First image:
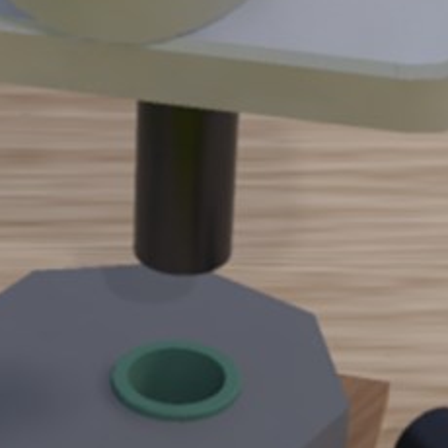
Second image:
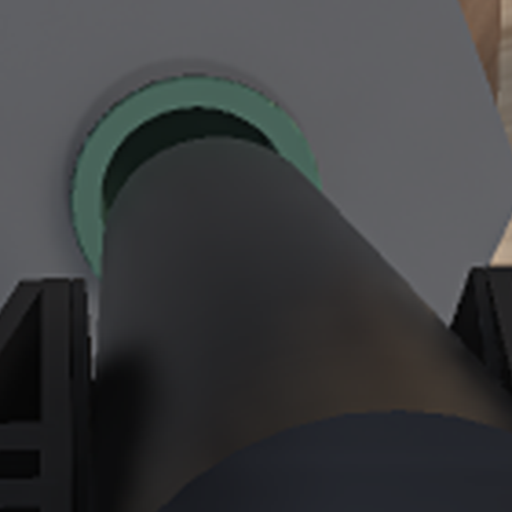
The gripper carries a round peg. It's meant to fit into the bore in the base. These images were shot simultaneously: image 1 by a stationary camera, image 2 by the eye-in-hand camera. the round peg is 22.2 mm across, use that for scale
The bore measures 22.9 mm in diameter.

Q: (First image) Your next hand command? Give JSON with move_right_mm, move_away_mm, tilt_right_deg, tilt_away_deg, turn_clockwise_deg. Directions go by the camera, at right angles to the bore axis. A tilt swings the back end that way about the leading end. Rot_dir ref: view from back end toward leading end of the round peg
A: {"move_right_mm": -0.2, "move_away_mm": -0.2, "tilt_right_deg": 0, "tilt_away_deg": 0, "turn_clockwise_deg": 0}
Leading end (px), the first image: [182, 249]
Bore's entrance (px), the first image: [176, 375]
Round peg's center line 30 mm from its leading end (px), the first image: [187, 131]
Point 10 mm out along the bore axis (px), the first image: [177, 340]
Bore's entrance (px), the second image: [196, 202]
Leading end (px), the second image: [218, 252]
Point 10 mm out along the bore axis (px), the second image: [201, 215]
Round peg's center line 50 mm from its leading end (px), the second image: [270, 395]
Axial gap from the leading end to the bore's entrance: 34.3 mm
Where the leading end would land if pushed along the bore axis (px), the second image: [198, 200]
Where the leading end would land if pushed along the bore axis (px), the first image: [177, 375]
